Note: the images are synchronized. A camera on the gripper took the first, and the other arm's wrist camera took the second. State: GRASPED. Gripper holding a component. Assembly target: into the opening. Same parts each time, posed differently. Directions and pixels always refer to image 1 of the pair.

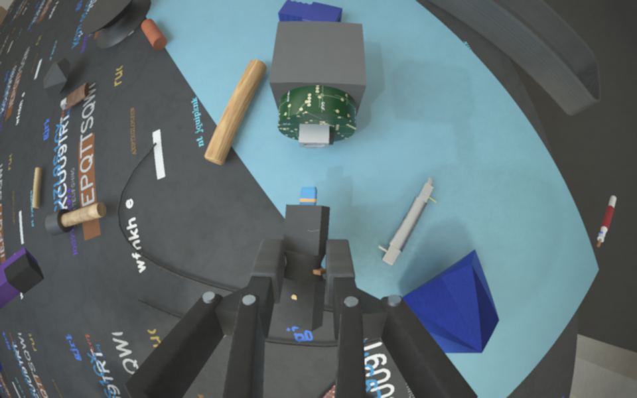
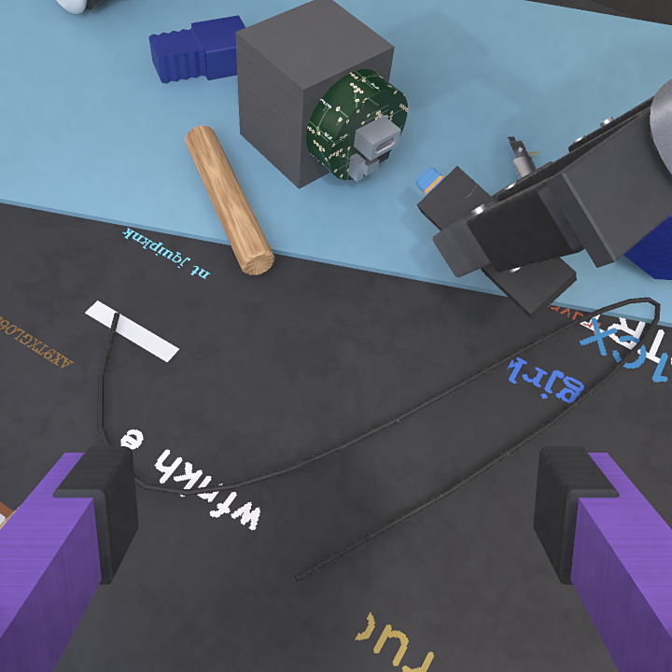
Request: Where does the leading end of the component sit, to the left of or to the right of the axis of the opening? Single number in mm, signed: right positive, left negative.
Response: -1.6

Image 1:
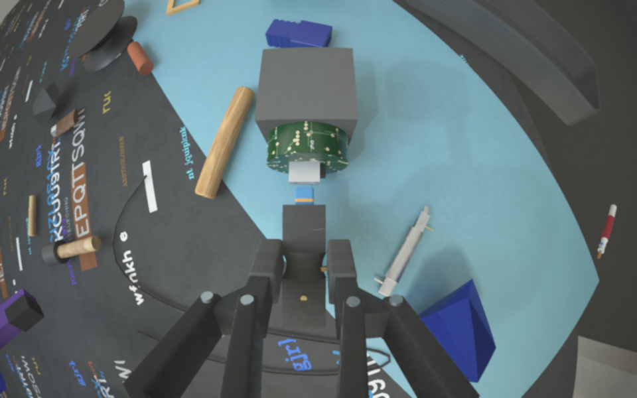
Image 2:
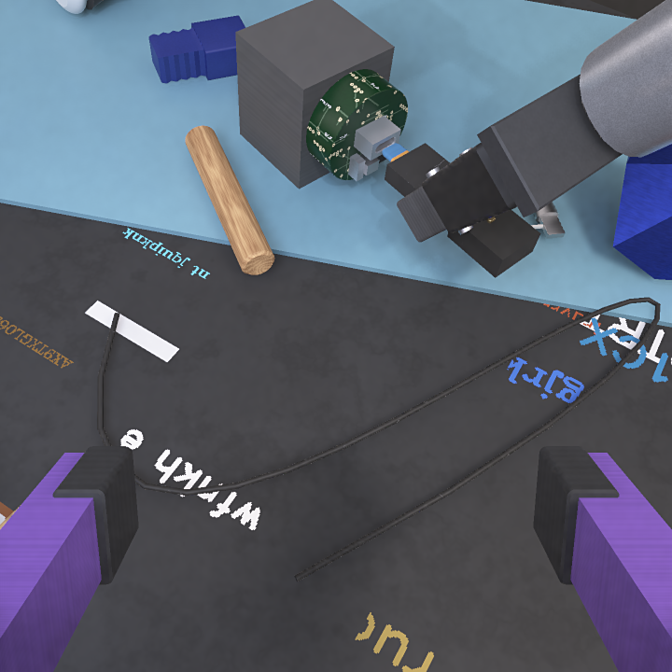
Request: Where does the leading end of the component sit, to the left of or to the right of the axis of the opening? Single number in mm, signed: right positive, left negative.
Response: 0.0
